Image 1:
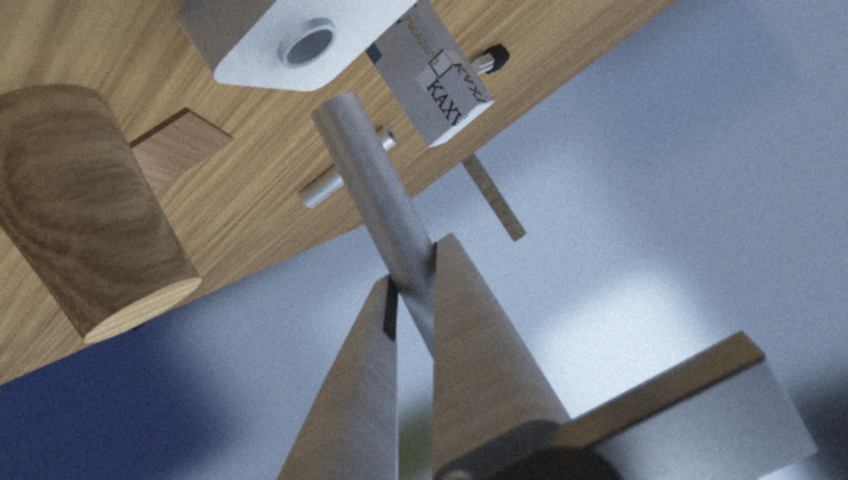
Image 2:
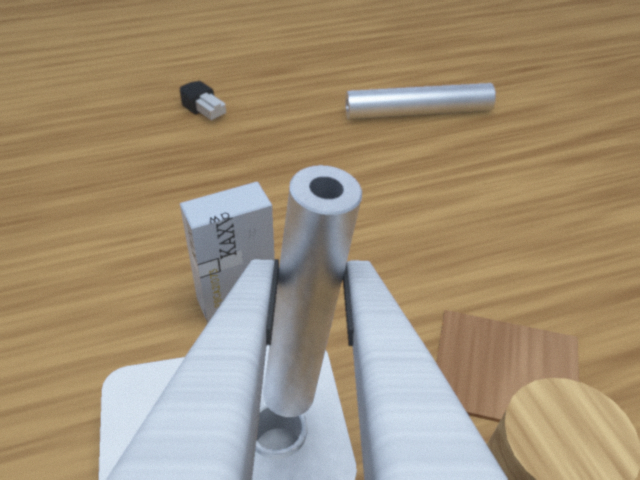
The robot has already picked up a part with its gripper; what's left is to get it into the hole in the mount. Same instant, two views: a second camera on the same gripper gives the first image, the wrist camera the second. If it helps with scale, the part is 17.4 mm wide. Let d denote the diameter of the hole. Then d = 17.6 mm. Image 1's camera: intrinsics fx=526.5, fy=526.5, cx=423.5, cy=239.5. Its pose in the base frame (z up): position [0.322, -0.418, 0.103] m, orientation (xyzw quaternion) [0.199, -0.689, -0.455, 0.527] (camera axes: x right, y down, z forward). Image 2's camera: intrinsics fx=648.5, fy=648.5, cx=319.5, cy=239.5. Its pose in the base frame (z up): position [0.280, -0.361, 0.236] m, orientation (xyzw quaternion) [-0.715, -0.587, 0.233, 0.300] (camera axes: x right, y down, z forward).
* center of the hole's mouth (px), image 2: x=277, y=426
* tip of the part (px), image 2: x=288, y=393
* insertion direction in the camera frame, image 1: [-0.55, -0.84, 0.03]
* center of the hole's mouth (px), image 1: x=311, y=48

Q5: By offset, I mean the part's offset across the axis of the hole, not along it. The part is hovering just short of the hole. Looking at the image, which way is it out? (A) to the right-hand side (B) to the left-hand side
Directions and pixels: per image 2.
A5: A

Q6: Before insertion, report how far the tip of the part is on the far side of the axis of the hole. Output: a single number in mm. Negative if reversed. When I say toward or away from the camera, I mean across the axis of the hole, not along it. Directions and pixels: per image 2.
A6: 1

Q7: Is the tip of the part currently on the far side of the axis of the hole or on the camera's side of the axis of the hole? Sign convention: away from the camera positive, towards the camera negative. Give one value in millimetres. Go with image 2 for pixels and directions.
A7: 1
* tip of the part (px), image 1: x=334, y=106
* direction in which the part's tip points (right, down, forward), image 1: [-0.45, -0.89, 0.01]

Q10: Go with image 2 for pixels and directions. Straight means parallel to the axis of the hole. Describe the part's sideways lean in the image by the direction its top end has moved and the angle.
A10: Right, 6°
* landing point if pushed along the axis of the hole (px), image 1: x=302, y=57
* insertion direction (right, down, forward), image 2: [-0.02, 0.70, 0.71]
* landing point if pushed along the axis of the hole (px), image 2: x=289, y=423
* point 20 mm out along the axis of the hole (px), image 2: x=275, y=396
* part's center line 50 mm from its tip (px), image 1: x=401, y=239
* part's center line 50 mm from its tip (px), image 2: x=305, y=300

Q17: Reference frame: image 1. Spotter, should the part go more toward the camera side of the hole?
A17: Yes

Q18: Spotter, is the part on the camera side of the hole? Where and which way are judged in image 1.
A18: No
